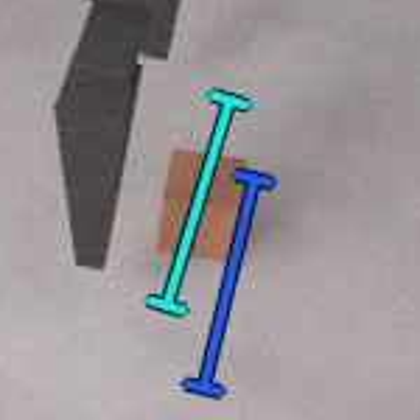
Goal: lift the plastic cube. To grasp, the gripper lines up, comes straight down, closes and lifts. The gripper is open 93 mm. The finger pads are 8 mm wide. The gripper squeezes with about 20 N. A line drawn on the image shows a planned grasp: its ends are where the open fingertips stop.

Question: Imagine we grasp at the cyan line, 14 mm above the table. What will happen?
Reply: It's held firmly, and lifts cleanly.
